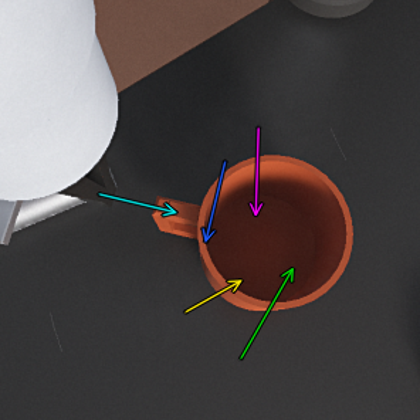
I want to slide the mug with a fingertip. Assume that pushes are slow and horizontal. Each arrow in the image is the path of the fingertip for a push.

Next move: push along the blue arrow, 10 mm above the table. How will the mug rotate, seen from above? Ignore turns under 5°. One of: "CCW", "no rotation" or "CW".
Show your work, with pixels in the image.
The push goes from [225, 161] to [205, 240].
In the image, it goes mostly down.
The center of mass is at [256, 240]. Projected to the push's height, it's at [252, 246].
The push's line passes left of the center of mass.
Pushing down, left of the center of mass, turns it counterclockwise.
Answer: CCW
